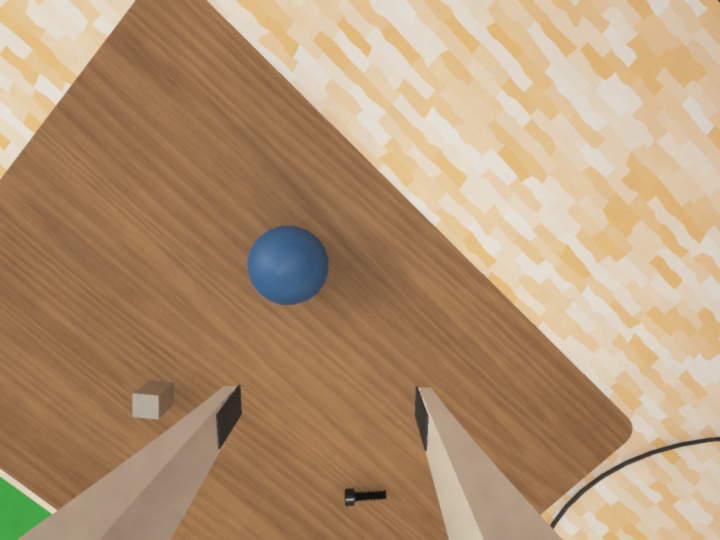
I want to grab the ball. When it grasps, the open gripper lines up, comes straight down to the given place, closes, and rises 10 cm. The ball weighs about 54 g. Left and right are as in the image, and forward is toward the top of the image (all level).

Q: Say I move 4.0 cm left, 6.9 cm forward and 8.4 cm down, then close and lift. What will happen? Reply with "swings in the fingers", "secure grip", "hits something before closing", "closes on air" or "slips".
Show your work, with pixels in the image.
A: Open fingertips: (225, 241) and (340, 242)
Their height above the table: 2.4 cm
Way in: clear.
The fingers overlap it by 3.0 cm from their tips.
Width at the pads: 5.1 cm
Once gripped, the pads press on it about 20° from head-on.
Weight: about 54 g
Center of mass: (289, 265), 1.6 cm horizontally from the middle of where it's gripped
The pads can hold that.
Answer: secure grip

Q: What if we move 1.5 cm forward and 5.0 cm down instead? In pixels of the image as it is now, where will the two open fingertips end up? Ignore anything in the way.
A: (270, 331) and (401, 332)

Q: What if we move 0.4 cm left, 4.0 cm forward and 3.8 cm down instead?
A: (256, 295) and (398, 297)

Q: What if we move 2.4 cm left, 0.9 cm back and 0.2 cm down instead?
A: (194, 414) and (364, 416)

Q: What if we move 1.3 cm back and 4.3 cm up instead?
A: (194, 508) and (437, 510)

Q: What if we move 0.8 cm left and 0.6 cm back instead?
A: (225, 411) and (398, 412)
